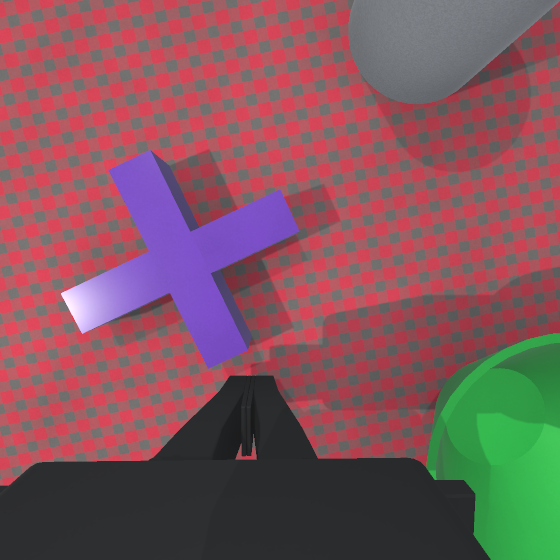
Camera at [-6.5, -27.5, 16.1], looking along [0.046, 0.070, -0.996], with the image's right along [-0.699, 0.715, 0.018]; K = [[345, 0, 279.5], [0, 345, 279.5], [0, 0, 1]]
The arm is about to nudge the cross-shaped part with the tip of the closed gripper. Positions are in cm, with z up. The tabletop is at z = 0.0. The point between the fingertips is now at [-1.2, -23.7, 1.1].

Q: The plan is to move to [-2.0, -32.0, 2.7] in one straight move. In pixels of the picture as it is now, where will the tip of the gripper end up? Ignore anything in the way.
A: [108, 252]

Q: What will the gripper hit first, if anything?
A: The cross-shaped part
